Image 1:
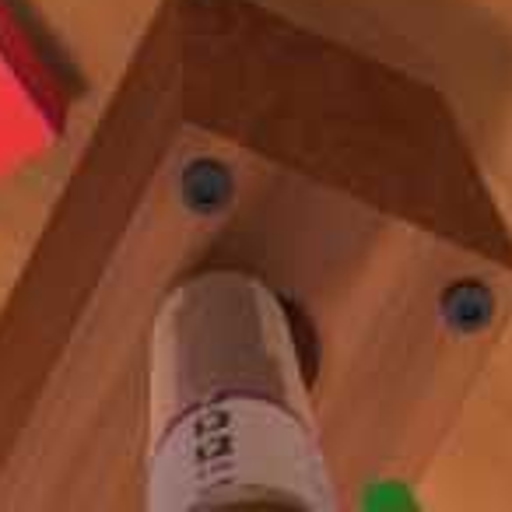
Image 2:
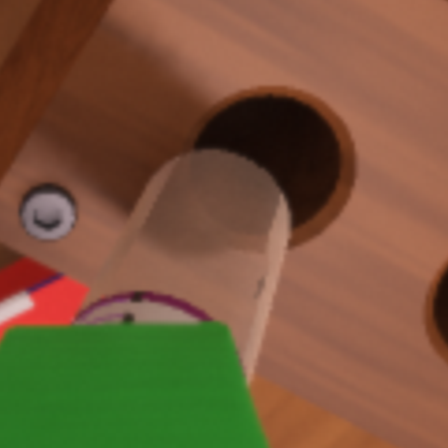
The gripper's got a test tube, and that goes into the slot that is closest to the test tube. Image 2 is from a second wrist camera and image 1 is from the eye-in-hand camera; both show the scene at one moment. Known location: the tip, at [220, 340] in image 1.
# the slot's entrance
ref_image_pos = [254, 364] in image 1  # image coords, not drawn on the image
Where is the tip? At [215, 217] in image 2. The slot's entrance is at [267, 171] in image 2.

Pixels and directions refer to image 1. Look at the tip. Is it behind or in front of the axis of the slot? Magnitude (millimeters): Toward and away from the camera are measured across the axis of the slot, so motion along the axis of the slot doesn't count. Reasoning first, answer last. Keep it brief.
Image 1: tip at [220, 340], slot at [254, 364]
Image 2: tip at [215, 217], slot at [267, 171]
Let g be the gap along the axis, d the offset away from image 1's camera, and s the offset to the right in image 1
s ≈ -3.5 mm
In image 1 it looks -2.7 mm out along the axis: 0.58 g + 0.81 d + 0.01 s = -2.7
In image 2 it looks -6.4 mm across the axis (right is positive): 0.93 d + 0.37 s = -6.4
Solving: g = 3.1 mm, d = -5.5 mm
So: in front, 5.5 mm
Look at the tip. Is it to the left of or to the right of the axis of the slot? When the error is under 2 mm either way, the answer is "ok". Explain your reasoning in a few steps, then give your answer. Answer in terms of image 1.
Tip at [220, 340], slot at [254, 364]
Gap along the axis ≈ 3.1 mm
Pushed straight in, it lands at [219, 321]
Its miss has a component of 31.1 px to the left
Scale that way ≈ 8.98 px/mm
Offset = 31.1 / 8.98 = 3.5 mm
So: left
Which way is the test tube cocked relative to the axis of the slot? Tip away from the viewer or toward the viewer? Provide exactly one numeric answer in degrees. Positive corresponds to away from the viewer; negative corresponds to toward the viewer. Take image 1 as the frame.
15
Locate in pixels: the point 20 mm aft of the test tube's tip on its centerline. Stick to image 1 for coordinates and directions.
[229, 419]
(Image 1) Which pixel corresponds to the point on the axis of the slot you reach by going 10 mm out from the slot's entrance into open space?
[261, 427]
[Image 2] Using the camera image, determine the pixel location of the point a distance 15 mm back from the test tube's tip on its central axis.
[189, 281]
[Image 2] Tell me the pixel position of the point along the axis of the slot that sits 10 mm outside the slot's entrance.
[283, 211]
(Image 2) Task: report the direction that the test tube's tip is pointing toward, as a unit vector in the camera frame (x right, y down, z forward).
[0.20, -0.33, 0.92]
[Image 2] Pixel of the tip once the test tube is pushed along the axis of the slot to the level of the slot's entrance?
[212, 204]
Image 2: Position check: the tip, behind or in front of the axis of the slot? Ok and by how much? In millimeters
behind, 1.6 mm
